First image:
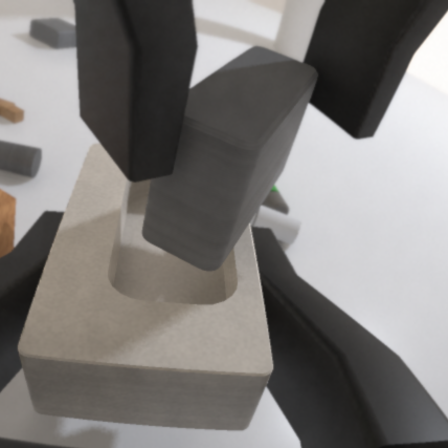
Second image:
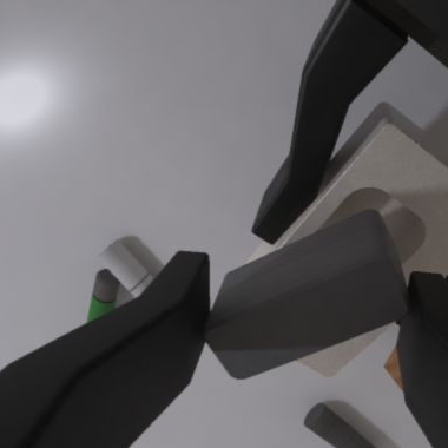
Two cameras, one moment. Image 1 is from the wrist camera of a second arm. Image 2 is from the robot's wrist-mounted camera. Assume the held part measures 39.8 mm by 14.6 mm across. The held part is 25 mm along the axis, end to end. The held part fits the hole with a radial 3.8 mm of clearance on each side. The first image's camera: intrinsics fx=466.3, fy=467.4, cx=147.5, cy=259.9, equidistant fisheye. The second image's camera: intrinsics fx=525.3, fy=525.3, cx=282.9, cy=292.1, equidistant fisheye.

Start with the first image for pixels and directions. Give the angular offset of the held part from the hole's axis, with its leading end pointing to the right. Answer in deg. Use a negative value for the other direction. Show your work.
Leading end at (221, 198)
20 mm back along its center line: (249, 107)
If it were straight, that would be at (236, 99)
The difference has a component of 12.5 px to the right
At about 5.92 px/mm, that's 12.5 / 5.92 = 2.1 mm
Its tail end leans asin(2.1 / 20) = 6° that way, so its leading end points to the left
So: -6

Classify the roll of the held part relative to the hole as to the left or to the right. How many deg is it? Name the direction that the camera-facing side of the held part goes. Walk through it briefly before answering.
Across its leading end, its midline runs from (192, 183) to (252, 212)
Matched to the hole, that would run from (188, 192) to (254, 203)
So it's rolled about 26° to the left
So: 26° left

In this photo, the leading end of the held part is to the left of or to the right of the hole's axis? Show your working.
Leading end at (221, 198), hole at (175, 217)
Gap along the axis ≈ 5.6 mm
Pushed straight in, it lands at (217, 222)
Its miss has a component of 42.8 px to the right
Scale that way ≈ 5.05 px/mm
Offset = 42.8 / 5.05 = 8.5 mm
So: right

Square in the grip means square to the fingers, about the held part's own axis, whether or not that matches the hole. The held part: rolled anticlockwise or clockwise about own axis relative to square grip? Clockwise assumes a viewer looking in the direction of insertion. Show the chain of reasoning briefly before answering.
Across its leading end, its midline runs from (192, 183) to (252, 212)
Square in the fingers, that would run from (203, 178) to (241, 220)
So it's rolled about 31° anticlockwise
So: anticlockwise

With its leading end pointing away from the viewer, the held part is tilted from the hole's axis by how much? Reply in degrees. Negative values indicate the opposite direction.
6

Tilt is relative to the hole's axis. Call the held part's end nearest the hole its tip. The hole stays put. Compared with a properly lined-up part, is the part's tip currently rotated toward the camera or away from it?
The tip is rotated 6° away from the camera.
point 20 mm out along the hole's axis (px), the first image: (184, 124)
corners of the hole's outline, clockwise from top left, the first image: (131, 158), (222, 166), (240, 307), (102, 296)
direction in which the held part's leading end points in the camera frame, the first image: [-0.13, 0.67, 0.73]
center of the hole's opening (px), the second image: (337, 271)
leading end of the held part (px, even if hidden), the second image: (309, 266)
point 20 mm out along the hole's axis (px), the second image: (337, 326)
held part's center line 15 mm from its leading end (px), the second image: (306, 299)
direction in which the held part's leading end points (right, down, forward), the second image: [0.09, -0.48, 0.87]
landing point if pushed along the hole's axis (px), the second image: (310, 253)
